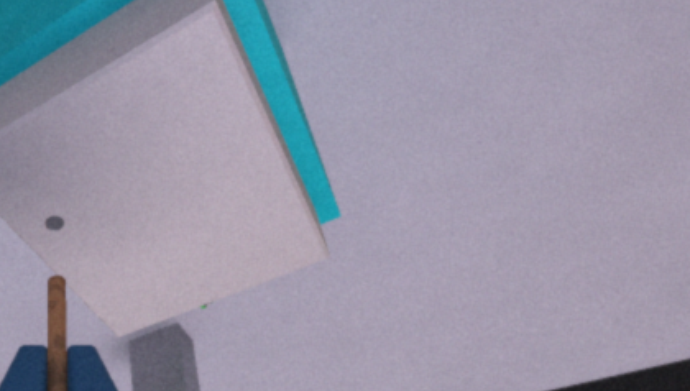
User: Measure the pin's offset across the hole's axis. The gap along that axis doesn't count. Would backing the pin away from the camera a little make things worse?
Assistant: No
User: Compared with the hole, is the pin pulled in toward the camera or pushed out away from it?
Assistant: Pulled in
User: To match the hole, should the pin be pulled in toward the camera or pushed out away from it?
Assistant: Pushed out
